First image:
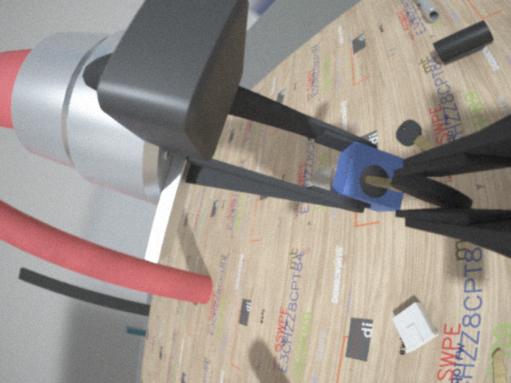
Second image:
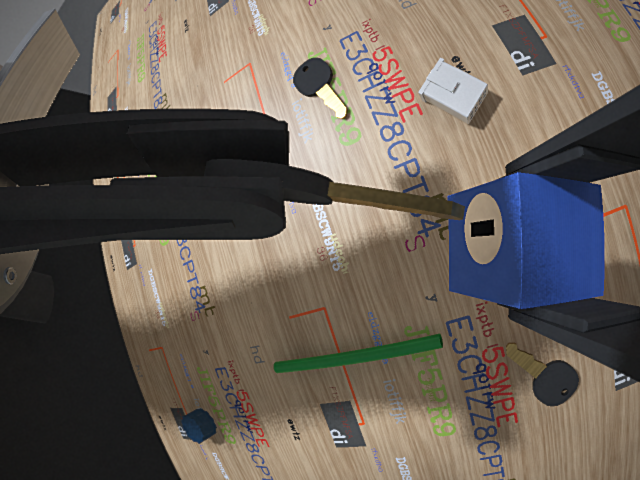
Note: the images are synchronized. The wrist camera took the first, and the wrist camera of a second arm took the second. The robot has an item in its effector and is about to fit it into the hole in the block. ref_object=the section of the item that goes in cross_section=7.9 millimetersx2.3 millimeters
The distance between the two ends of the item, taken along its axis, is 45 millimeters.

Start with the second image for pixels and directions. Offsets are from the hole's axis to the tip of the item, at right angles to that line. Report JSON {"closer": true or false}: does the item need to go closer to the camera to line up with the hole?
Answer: {"closer": false}
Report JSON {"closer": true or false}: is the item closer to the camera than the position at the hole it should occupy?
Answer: {"closer": true}
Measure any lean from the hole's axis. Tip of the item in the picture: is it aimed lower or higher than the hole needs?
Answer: lower
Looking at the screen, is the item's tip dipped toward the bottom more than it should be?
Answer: Yes
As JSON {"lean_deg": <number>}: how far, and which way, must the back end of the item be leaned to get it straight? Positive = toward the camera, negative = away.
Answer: {"lean_deg": 13.1}
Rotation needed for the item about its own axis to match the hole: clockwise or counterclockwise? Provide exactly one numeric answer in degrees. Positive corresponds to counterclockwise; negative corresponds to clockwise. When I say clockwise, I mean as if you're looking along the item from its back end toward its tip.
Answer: 2.4
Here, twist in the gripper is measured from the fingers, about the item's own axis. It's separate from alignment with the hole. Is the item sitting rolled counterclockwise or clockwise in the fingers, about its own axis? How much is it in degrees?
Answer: 19.3° clockwise
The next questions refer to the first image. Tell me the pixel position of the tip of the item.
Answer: [369, 180]
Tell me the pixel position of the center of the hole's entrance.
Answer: [374, 181]
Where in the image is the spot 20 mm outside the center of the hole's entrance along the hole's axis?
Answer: [396, 173]
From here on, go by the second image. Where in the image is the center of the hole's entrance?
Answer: [482, 228]
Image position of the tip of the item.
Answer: [462, 213]
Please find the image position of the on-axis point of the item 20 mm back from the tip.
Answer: [349, 194]
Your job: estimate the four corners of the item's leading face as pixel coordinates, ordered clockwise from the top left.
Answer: [461, 207], [464, 206], [463, 219], [459, 220]
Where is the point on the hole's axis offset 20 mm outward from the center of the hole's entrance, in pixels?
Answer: [385, 227]
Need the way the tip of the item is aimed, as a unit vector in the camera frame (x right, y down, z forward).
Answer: [0.98, 0.15, -0.09]
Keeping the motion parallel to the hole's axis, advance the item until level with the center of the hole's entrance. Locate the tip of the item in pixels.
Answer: [495, 214]
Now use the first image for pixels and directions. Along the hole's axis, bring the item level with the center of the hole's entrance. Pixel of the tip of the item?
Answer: [363, 183]
